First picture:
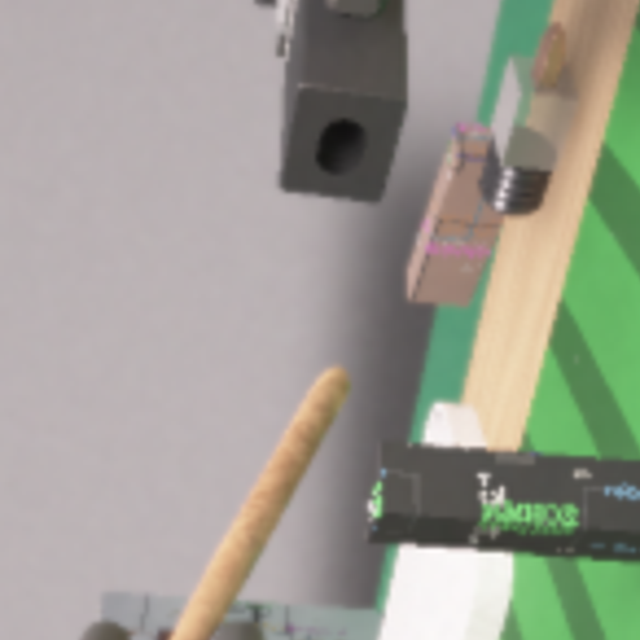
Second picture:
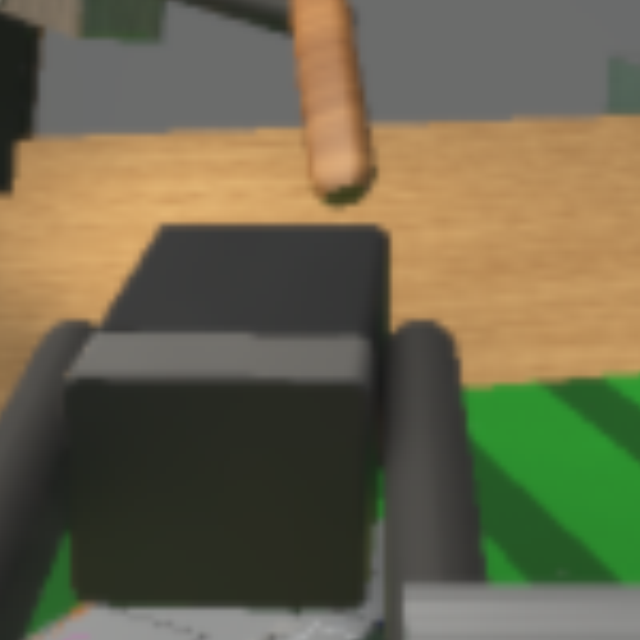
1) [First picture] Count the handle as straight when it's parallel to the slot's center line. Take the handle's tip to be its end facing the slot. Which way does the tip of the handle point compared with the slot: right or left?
Right
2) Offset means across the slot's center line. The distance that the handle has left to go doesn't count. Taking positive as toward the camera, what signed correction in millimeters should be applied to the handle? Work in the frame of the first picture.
+4.1 mm
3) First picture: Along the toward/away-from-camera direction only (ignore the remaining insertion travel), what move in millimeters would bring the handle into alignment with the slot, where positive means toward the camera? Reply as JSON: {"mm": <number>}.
{"mm": 4.1}
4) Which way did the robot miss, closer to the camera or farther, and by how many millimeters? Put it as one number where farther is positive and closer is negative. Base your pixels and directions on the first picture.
+4.1 mm
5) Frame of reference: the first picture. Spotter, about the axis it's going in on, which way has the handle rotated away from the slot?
Clockwise
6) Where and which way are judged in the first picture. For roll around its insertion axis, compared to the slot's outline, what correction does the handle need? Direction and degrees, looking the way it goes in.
Counterclockwise 17°
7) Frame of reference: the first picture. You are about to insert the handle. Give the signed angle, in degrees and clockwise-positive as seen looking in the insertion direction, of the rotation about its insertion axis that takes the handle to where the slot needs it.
-17°
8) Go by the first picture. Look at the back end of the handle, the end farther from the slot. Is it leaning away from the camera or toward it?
Toward it
